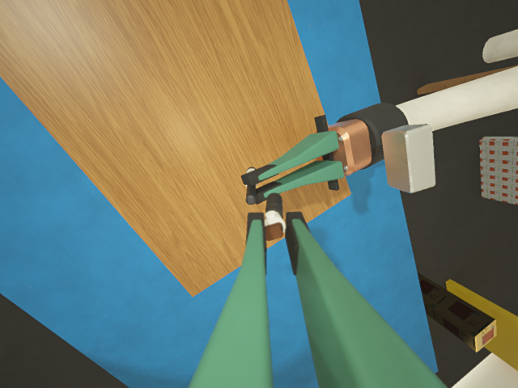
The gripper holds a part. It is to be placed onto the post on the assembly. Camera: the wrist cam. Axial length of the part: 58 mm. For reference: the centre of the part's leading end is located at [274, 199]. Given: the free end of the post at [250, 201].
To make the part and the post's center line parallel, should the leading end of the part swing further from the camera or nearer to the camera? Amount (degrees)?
nearer, 1 degree
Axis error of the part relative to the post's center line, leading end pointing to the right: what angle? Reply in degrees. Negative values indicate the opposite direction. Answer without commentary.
+6
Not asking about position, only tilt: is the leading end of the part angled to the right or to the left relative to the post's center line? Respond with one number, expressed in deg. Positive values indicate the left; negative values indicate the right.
-6
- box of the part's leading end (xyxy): [266, 192, 282, 206]
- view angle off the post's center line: 22 degrees
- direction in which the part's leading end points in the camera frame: [0.08, -0.34, 0.94]
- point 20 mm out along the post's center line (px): [250, 210]
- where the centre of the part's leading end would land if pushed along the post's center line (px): [274, 199]
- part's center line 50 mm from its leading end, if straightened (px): [281, 228]
